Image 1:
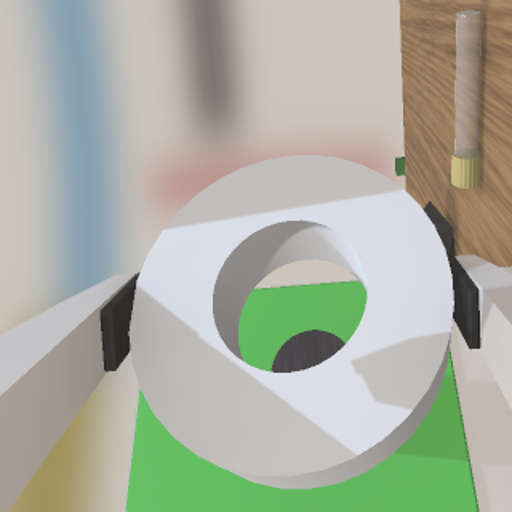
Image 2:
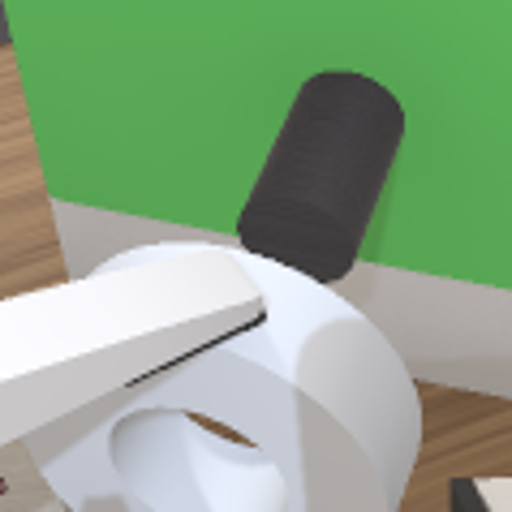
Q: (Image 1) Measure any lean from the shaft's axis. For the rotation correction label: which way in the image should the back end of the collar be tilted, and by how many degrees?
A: Right, 5.9°

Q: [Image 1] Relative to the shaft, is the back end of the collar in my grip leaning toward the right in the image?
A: No

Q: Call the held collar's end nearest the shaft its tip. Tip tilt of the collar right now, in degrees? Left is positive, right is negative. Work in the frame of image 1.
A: -5.9°

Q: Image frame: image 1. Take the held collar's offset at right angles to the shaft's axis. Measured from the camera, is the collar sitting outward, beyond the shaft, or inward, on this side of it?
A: Outward

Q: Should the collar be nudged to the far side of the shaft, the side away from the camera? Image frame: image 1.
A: No
